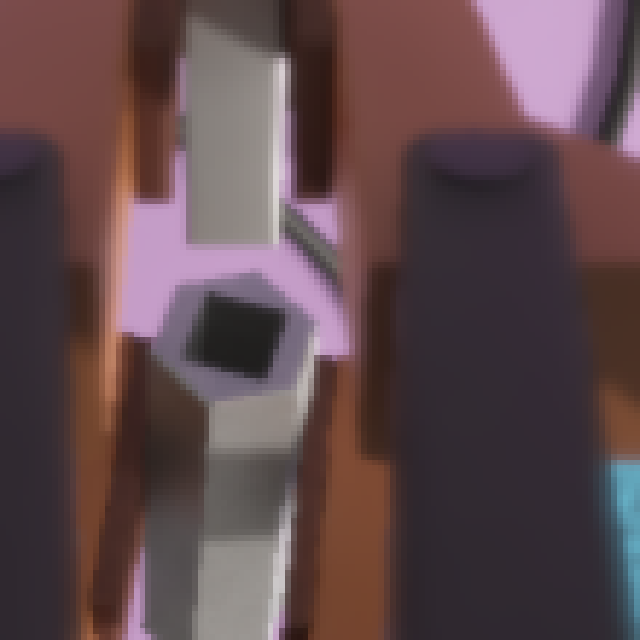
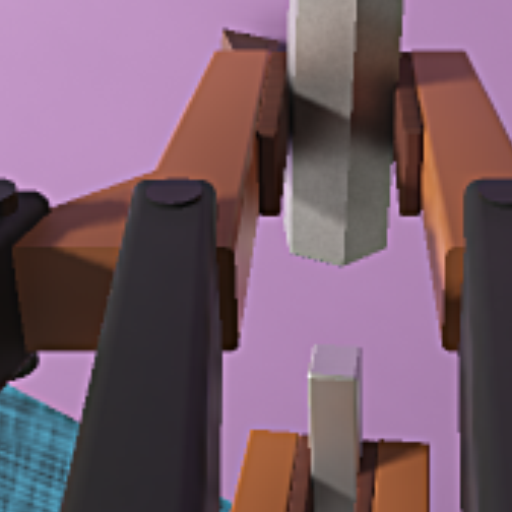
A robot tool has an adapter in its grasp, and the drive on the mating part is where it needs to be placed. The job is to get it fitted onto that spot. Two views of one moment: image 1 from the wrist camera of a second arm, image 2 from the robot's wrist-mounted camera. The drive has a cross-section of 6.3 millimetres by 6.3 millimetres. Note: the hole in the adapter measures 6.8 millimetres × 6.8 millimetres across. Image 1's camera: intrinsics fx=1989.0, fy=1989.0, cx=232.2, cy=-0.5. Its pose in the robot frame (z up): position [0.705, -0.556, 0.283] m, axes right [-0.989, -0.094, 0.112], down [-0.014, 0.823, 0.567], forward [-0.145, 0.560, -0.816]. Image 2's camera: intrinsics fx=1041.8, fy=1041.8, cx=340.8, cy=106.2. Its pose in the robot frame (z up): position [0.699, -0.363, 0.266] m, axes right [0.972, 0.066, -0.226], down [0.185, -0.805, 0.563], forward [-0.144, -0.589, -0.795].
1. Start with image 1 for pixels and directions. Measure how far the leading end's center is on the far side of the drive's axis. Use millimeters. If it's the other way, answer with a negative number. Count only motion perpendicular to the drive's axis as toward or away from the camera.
3
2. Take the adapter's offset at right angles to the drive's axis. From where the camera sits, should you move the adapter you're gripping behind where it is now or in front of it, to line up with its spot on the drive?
In front
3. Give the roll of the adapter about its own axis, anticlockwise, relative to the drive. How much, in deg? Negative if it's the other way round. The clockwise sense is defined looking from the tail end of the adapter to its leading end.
16
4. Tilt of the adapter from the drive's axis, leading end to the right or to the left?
Right
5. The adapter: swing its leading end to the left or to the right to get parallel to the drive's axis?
Left
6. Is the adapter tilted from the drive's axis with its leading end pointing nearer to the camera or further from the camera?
Nearer
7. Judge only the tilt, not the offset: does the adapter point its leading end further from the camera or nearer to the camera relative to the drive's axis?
Nearer
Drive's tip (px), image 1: [232, 215]
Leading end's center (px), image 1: [235, 335]
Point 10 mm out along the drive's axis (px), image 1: [232, 309]
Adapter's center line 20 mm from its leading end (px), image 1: [223, 476]
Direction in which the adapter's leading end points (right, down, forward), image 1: [0.05, -0.71, -0.71]
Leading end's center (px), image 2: [334, 237]
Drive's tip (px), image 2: [335, 359]
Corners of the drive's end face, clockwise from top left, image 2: [316, 343], [358, 346], [354, 376], [310, 373]
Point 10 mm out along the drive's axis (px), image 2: [333, 297]
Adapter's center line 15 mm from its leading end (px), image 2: [339, 127]
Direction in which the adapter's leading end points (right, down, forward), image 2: [-0.04, 0.90, 0.42]
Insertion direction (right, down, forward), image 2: [0.01, 0.88, 0.48]
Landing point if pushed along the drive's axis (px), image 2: [336, 343]
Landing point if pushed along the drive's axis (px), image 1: [235, 183]
